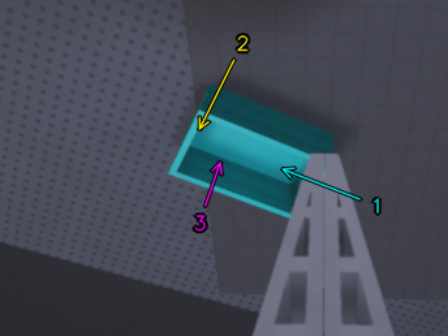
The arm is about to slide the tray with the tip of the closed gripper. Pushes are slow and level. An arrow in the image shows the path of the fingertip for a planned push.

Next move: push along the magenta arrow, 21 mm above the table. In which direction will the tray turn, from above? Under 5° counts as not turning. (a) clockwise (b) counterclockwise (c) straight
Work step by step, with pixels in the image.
The push goes from (205, 206) to (220, 162).
In the image, it goes mostly up.
The center of mass is at (254, 149). Projected to the push's height, it's at (252, 161).
The push's line passes left of the center of mass.
Pushing up, left of the center of mass, turns it clockwise.
Answer: a
